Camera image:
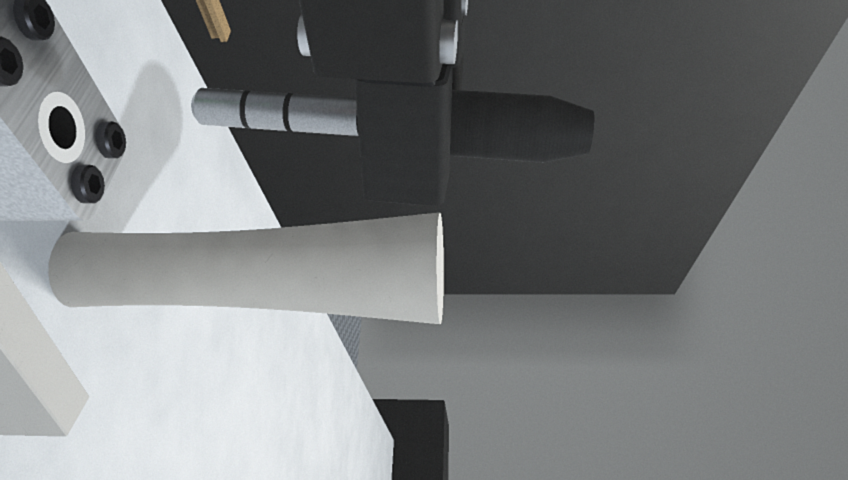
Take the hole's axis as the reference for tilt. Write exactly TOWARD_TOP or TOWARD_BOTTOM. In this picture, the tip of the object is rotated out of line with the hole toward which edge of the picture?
TOWARD_TOP
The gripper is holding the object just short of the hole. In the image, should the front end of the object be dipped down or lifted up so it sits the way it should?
down
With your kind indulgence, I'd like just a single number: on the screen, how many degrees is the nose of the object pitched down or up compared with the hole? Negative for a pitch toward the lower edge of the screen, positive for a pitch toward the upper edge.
+5°
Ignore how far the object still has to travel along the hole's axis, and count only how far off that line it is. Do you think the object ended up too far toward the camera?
No
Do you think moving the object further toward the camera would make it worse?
No
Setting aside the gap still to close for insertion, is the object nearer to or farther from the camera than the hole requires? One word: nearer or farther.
farther
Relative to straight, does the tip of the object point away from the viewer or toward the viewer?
away
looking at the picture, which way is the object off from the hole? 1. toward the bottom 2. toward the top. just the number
2
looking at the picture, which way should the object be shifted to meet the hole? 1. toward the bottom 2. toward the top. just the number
1
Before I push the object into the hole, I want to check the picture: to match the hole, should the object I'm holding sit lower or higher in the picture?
lower
